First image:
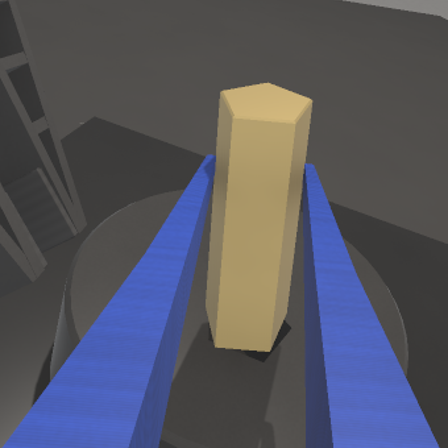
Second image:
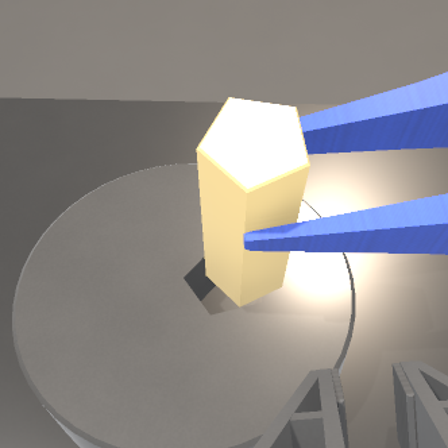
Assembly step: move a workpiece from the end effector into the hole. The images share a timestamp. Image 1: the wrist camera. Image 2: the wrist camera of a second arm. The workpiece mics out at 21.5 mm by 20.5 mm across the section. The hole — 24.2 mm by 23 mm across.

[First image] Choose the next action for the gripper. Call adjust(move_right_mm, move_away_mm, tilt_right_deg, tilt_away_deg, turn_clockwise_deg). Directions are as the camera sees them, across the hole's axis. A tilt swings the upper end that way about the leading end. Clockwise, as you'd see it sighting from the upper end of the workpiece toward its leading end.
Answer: adjust(0.5, 5.6, 9, 2, 12)
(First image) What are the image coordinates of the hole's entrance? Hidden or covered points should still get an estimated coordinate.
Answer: (246, 322)
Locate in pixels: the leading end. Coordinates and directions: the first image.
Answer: (245, 321)
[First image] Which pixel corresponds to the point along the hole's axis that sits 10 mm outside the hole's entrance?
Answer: (255, 292)
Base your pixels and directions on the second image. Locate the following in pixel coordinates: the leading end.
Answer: (245, 270)
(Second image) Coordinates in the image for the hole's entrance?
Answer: (226, 279)
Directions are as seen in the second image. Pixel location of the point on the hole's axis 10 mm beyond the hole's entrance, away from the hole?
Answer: (225, 260)
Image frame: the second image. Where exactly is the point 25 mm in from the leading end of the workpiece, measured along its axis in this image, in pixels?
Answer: (248, 230)
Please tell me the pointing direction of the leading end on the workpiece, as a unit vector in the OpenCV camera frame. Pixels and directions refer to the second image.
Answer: [-0.03, 0.36, 0.93]
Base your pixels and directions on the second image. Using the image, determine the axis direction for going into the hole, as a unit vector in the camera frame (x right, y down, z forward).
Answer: [0.01, 0.50, 0.86]
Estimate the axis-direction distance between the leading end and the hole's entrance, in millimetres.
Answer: 5
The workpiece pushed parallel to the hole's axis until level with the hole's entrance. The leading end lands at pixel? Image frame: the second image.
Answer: (245, 280)
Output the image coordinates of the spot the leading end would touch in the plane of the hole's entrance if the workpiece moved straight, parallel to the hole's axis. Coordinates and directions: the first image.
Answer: (240, 337)
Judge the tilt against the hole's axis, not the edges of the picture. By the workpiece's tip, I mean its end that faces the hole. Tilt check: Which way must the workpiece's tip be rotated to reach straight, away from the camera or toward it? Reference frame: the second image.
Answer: The tip must be rotated 9.4° toward the camera.
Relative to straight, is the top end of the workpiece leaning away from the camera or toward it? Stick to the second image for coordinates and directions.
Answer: It leans 9.4 degrees toward the camera.
